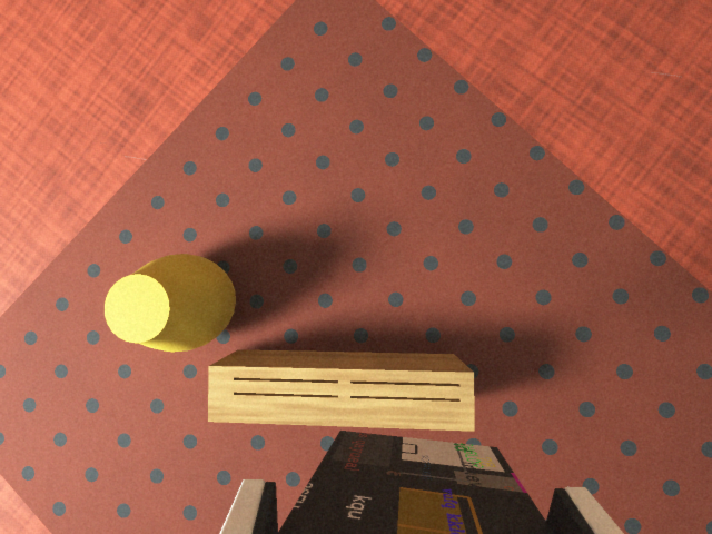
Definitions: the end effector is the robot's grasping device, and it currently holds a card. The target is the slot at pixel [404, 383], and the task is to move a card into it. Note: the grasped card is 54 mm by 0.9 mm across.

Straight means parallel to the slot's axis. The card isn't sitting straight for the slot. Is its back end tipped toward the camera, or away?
Toward
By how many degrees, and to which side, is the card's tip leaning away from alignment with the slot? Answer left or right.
4.5 degrees, right
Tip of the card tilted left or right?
Right
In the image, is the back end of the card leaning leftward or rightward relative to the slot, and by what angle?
Leftward, 4.5°
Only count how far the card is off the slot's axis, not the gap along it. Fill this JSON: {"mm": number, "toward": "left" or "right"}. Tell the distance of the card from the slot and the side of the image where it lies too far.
{"mm": 2.7, "toward": "left"}
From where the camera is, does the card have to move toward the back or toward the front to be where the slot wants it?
front
